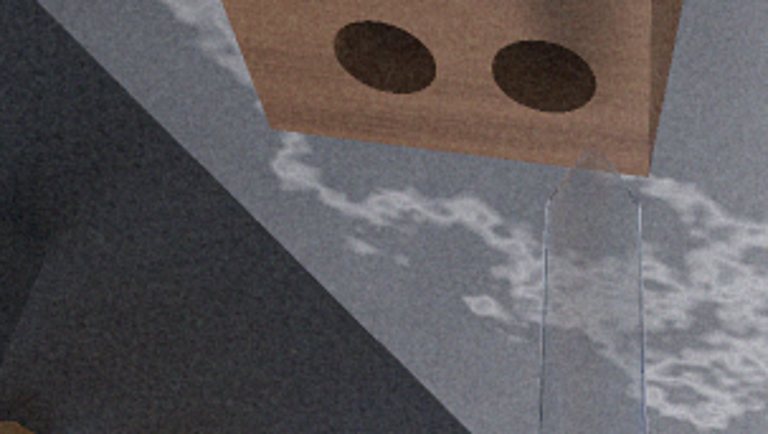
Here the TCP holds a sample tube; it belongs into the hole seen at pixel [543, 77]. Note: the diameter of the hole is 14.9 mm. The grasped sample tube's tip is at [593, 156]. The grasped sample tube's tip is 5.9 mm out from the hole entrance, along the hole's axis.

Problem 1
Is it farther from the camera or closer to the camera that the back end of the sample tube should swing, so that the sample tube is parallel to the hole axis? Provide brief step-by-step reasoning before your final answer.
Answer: If it were straight, the sample tube would be seen about 54° from end-on
It's seen about 41° from end-on
Its back end leans 54 - 41 = 13° closer to the camera, so its leading end points farther from the camera
=> farther

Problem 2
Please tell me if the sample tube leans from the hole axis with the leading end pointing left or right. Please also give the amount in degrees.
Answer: left, 8 degrees

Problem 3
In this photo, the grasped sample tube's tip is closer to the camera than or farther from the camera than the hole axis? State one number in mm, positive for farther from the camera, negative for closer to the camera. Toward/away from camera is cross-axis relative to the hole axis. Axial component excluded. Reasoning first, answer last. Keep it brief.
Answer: Leading end at [593, 156], hole at [543, 77]
Gap along the axis ≈ 5.9 mm
Pushed straight in, it lands at [600, 123]
Its miss has a component of 30.9 px farther from the camera
Scale that way ≈ 4.5 px/mm
Offset = 30.9 / 4.5 = 6.9 mm
=> 6.9

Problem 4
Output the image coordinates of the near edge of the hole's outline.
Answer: [550, 42]

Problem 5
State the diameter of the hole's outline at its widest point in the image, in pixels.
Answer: 107 px

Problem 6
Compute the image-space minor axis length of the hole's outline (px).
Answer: 69 px

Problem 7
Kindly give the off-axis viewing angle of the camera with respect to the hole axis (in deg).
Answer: 51 degrees

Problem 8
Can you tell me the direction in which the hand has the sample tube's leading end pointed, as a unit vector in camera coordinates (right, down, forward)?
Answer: [0.01, -0.79, 0.61]

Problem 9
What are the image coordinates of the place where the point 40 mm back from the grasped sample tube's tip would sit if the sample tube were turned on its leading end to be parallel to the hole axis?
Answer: [538, 404]

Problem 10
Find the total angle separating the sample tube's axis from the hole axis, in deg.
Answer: 16 degrees
